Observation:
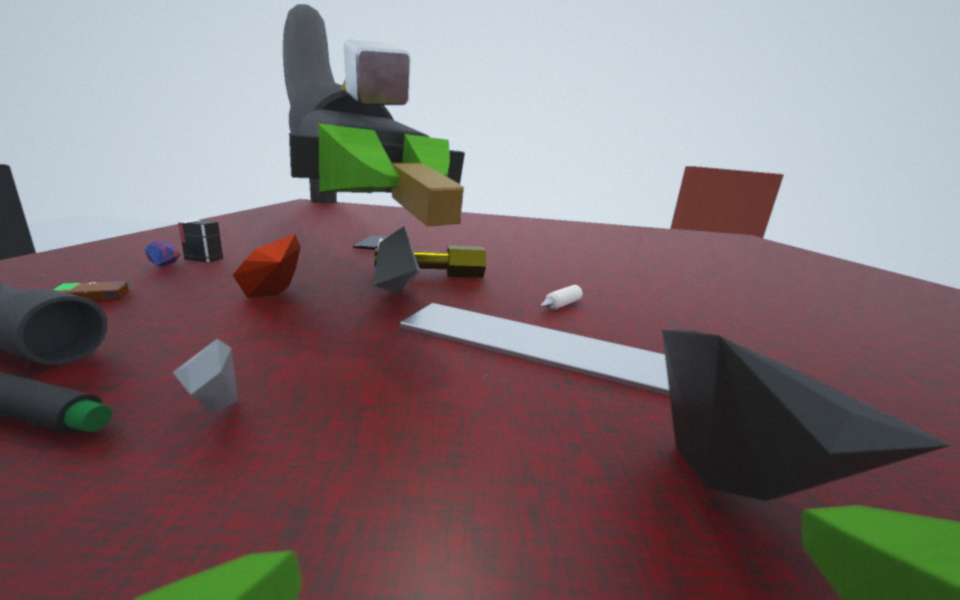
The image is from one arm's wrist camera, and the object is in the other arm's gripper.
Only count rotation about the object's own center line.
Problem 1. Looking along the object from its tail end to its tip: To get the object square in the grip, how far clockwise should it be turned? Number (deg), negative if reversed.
-4
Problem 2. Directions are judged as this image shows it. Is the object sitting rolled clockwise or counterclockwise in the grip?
Counterclockwise
